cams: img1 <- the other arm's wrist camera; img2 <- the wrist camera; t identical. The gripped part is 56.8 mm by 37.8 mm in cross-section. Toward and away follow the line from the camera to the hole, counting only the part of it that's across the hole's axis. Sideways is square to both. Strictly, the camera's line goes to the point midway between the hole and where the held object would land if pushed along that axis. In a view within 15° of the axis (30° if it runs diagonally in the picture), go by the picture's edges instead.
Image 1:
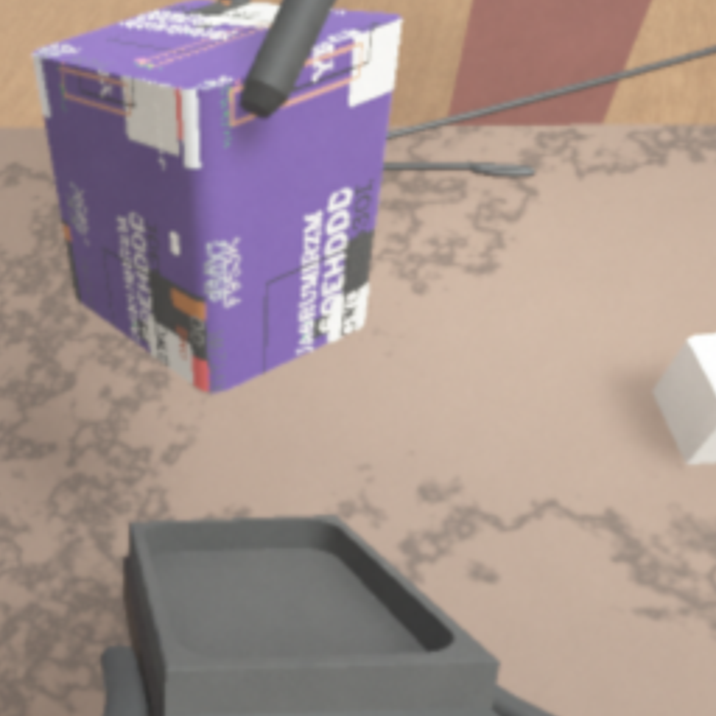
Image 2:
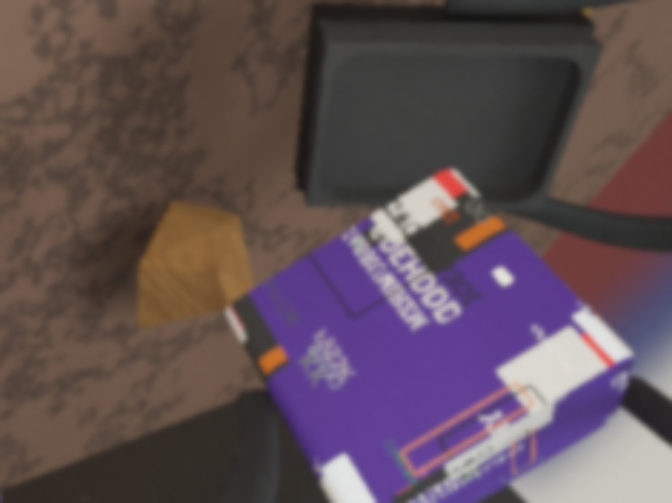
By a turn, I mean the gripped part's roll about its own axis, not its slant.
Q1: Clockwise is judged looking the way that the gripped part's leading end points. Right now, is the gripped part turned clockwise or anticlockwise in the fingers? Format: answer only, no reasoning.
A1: Anticlockwise
